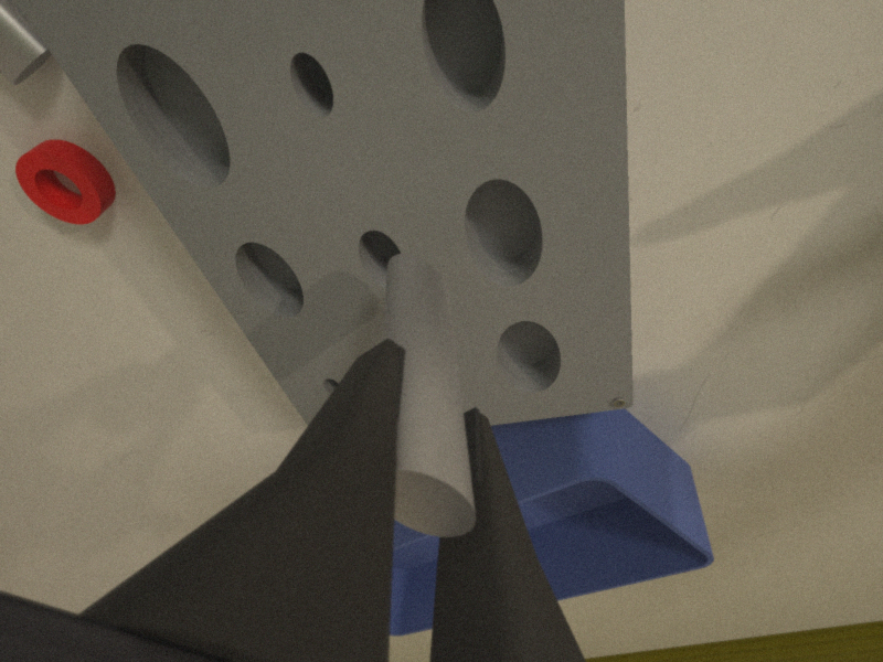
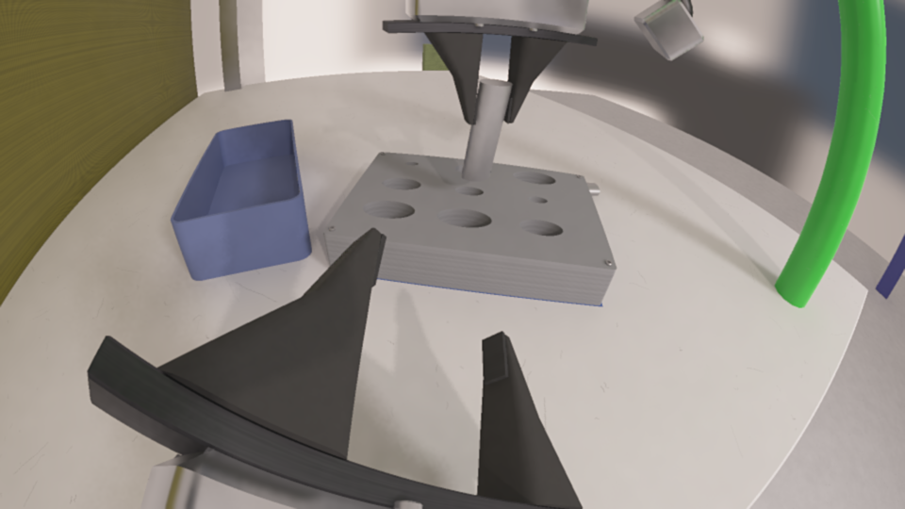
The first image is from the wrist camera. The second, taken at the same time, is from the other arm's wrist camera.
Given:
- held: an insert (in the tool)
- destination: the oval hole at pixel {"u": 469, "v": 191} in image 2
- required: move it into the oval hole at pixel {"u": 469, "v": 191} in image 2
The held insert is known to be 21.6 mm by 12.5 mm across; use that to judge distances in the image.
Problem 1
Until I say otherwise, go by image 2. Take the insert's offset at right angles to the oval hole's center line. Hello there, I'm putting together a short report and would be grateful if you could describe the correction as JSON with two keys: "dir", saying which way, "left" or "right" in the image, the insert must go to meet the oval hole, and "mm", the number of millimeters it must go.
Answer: {"dir": "left", "mm": 3.4}

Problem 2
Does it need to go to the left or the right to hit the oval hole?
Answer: left

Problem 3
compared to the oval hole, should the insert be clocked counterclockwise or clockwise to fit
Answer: clockwise

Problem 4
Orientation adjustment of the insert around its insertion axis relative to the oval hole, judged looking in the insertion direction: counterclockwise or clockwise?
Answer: clockwise

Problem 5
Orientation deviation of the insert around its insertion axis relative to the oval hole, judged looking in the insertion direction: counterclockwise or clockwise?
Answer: counterclockwise

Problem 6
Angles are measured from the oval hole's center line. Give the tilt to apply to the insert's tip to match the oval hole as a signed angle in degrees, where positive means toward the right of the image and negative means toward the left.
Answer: +6°

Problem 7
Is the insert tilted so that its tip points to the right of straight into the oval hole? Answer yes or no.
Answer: no

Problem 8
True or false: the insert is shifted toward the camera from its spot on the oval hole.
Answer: True

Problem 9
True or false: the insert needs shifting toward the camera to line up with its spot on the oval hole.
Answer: False

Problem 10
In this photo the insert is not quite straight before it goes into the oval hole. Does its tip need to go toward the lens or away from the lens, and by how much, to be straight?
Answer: Toward the lens, 7°

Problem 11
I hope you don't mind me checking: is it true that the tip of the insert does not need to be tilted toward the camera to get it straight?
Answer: No
